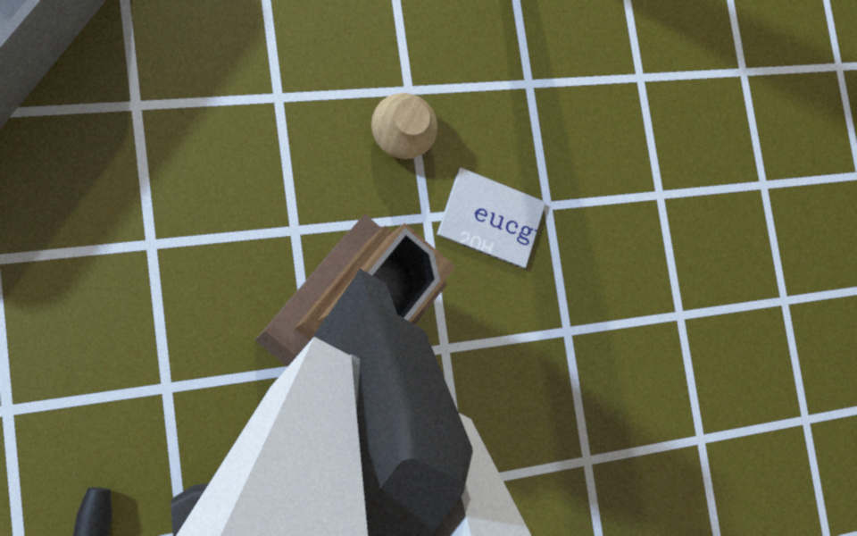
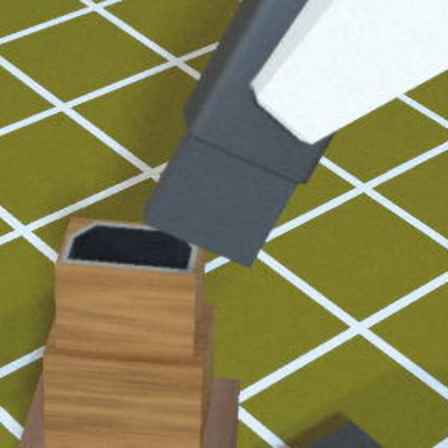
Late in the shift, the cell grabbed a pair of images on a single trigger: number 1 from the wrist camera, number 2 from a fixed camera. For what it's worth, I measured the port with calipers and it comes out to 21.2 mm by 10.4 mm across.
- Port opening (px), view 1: [393, 290]
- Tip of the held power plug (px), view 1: [351, 322]
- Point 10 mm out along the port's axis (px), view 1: [404, 284]
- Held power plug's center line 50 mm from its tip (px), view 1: [388, 484]
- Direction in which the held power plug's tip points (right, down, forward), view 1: [-0.19, -0.38, 0.91]
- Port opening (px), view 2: [132, 246]
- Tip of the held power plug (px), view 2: [194, 234]
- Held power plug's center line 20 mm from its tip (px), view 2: [248, 138]
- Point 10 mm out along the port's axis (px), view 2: [132, 200]
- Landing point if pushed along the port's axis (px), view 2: [194, 262]
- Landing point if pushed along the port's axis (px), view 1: [346, 324]
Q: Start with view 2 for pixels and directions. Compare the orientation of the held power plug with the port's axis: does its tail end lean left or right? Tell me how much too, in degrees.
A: Right, 26°
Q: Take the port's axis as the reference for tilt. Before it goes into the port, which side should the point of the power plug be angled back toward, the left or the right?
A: It should be angled back toward the right.
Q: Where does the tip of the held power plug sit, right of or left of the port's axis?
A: Right
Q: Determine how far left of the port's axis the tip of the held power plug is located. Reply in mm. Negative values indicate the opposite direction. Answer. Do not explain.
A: -10.9
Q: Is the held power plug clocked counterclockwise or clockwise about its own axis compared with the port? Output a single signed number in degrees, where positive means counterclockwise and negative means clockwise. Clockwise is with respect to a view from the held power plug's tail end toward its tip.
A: 10
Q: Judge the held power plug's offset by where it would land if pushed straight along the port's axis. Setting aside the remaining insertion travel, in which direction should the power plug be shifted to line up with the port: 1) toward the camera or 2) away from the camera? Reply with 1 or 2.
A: 2
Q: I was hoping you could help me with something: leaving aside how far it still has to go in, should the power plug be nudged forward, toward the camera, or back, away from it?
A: back
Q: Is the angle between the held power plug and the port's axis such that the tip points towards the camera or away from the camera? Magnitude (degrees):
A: Towards, 14°
